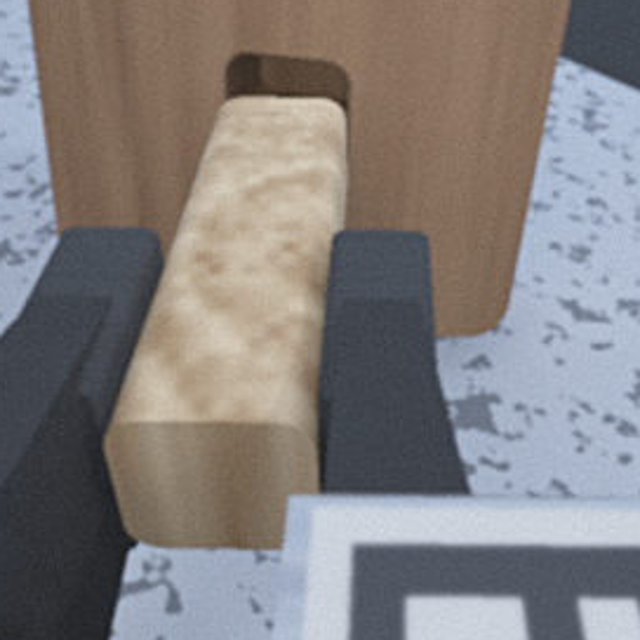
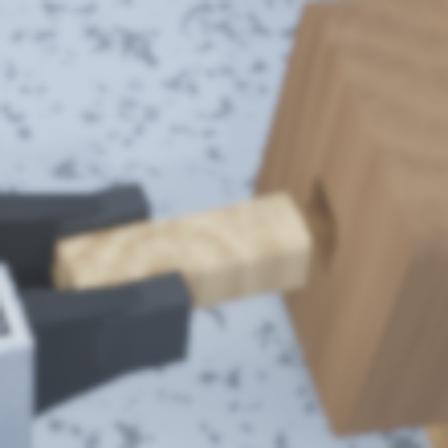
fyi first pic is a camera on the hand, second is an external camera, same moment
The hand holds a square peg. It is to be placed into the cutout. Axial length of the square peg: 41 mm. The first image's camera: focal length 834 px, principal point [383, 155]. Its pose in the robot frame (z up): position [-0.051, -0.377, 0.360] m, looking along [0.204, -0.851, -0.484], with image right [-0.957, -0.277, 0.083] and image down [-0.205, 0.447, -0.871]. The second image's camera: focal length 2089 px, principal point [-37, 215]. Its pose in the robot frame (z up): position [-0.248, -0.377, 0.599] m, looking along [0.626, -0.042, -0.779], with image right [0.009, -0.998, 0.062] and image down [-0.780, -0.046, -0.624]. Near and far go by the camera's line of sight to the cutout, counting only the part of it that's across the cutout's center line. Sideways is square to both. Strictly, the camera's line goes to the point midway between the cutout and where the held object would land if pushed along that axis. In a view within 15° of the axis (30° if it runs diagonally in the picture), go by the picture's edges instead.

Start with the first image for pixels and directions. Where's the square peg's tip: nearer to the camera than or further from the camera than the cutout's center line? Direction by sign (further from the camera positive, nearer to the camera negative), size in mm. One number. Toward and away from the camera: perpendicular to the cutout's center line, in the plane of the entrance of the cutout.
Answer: 1.6
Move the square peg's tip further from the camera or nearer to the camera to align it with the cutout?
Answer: Nearer
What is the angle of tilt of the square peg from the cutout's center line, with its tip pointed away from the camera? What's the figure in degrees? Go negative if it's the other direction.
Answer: -2
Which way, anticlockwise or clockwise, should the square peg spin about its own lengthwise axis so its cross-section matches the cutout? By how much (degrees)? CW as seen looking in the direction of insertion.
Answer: Clockwise, 4 deg
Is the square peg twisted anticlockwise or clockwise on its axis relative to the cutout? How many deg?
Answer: Anticlockwise, 4 deg
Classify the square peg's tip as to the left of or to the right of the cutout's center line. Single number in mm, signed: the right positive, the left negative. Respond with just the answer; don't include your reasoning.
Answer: 1.3
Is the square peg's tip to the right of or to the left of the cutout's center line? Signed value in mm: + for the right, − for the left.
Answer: 1.3
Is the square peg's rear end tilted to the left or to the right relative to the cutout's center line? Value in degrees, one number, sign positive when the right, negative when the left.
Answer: 5
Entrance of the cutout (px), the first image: [285, 116]
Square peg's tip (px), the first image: [284, 152]
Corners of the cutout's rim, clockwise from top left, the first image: [223, 53], [350, 66], [342, 176], [224, 163]
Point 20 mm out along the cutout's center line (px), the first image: [247, 214]
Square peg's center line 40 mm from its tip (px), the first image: [219, 474]
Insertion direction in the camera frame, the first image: [0.07, -0.48, 0.87]
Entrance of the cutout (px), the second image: [319, 226]
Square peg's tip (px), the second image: [293, 239]
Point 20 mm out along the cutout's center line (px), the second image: [209, 240]
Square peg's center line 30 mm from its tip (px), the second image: [129, 276]
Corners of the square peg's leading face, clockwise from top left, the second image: [283, 186], [311, 242], [303, 292], [275, 237]
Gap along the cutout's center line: 4.7 mm
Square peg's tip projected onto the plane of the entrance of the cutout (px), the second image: [319, 236]
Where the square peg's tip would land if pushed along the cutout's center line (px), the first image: [291, 132]
